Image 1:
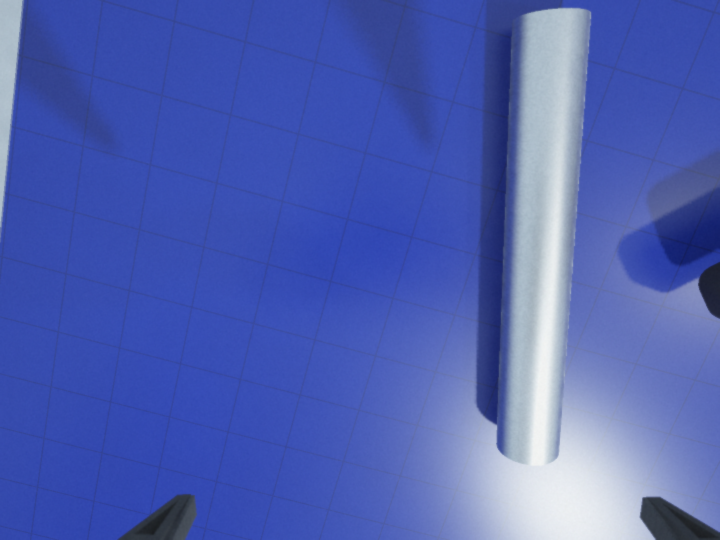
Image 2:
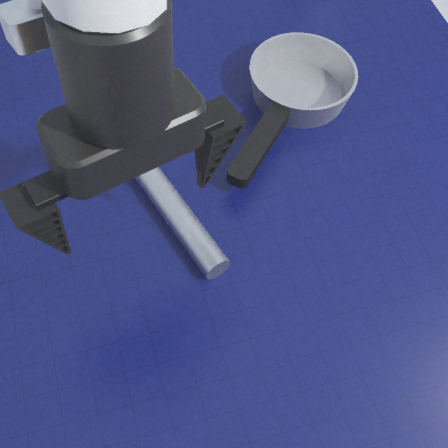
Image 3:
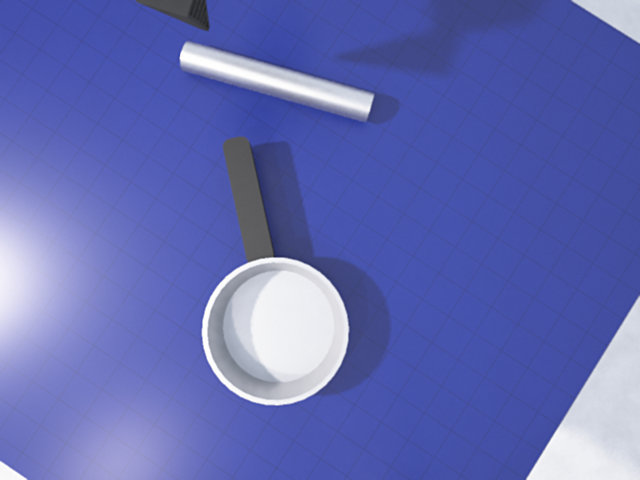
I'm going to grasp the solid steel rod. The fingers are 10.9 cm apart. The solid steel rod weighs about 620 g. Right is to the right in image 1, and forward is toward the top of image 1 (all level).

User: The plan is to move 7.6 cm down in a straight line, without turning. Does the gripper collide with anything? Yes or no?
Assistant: Yes
